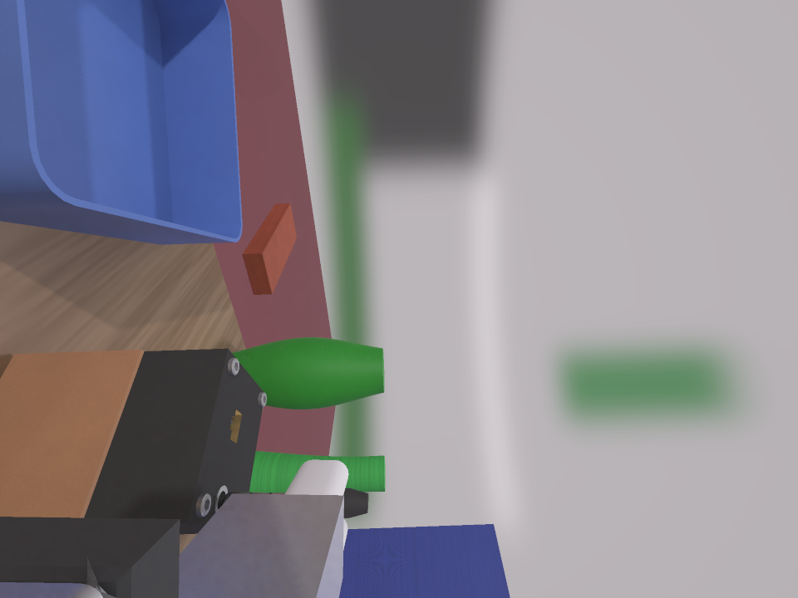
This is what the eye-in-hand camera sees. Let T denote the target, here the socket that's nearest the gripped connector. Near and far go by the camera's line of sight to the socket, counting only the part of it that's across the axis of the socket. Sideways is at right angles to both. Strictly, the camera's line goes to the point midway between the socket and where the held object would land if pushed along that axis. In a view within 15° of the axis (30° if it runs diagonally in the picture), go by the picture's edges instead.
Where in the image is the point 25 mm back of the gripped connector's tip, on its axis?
x=291, y=502
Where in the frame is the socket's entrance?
x=221, y=501
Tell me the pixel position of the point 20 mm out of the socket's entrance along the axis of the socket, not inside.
x=275, y=499
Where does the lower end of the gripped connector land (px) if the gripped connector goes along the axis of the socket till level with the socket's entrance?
x=221, y=501
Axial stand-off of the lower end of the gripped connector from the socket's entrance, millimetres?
1.2 mm
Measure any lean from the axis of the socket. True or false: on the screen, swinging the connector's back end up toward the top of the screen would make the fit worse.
False
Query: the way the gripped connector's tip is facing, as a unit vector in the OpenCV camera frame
[-1.00, -0.01, 0.00]
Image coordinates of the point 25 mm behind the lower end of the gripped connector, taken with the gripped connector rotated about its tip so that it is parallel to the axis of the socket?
x=291, y=498
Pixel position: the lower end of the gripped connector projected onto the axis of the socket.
x=225, y=501
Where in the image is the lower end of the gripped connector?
x=224, y=501
